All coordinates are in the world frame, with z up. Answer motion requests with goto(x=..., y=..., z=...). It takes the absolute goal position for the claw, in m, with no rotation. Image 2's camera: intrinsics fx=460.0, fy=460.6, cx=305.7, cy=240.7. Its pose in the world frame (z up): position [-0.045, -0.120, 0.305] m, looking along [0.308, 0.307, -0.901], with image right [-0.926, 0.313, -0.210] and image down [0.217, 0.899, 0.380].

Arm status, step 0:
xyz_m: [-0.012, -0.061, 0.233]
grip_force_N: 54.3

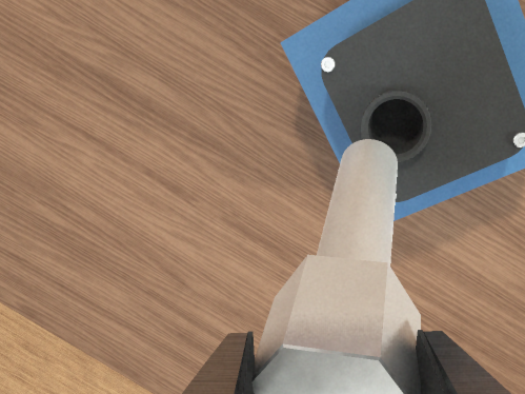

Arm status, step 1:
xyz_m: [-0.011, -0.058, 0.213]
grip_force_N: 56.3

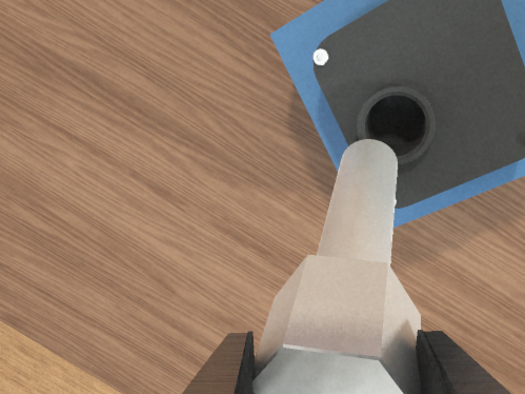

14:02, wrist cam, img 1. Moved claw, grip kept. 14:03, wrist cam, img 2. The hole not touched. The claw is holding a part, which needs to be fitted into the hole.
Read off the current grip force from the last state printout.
56.3 N
